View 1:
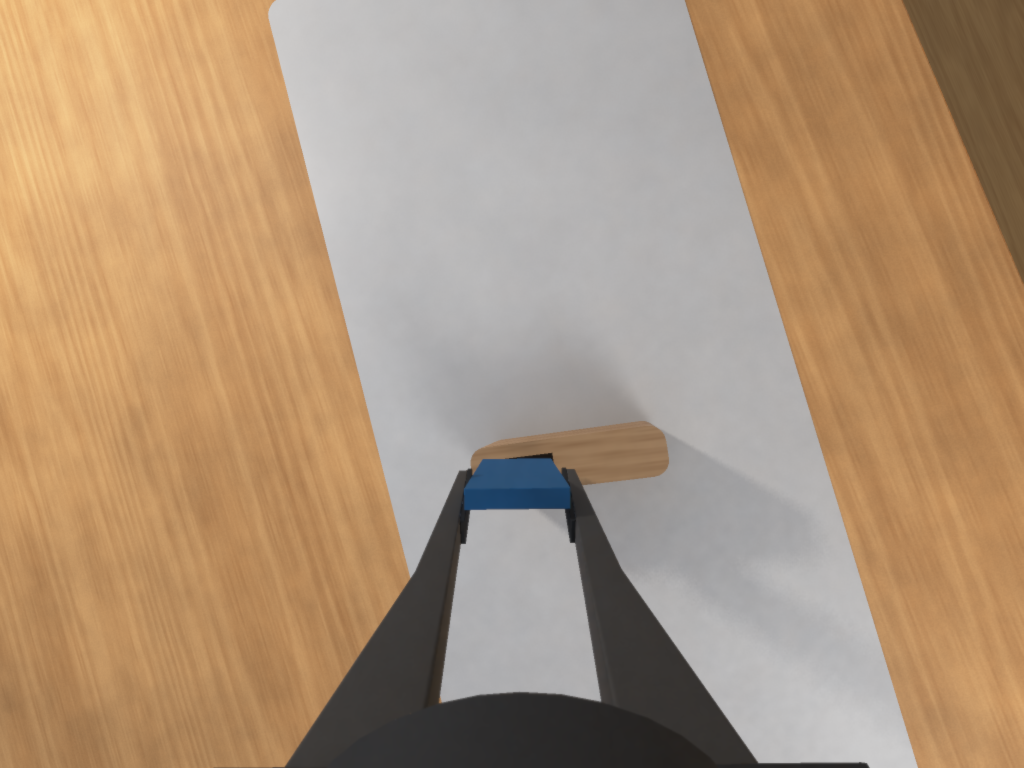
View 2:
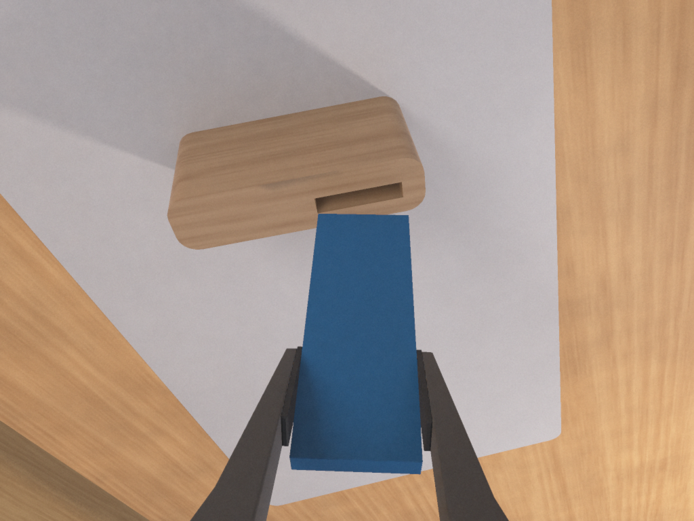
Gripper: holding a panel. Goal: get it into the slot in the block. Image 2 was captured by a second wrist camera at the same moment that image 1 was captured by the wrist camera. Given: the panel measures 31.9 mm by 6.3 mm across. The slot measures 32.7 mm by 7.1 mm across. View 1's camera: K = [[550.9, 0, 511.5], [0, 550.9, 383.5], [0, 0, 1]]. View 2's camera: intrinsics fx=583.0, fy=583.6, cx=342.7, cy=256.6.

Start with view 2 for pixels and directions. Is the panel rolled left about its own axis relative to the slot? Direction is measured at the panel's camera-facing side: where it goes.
No
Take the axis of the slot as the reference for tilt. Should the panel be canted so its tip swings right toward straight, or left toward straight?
Left
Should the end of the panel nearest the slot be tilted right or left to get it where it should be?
left
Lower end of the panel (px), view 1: (516, 465)
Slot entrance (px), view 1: (520, 464)
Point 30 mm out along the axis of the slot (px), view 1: (510, 472)
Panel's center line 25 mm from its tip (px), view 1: (516, 471)
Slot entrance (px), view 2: (359, 197)
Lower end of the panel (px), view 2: (363, 220)
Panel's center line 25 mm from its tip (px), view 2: (361, 270)
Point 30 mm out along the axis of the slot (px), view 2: (371, 251)
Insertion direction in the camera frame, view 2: [-0.11, -0.67, 0.73]
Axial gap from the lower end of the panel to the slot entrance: 12.4 mm
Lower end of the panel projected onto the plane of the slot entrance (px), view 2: (358, 199)
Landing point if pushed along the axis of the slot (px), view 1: (520, 462)
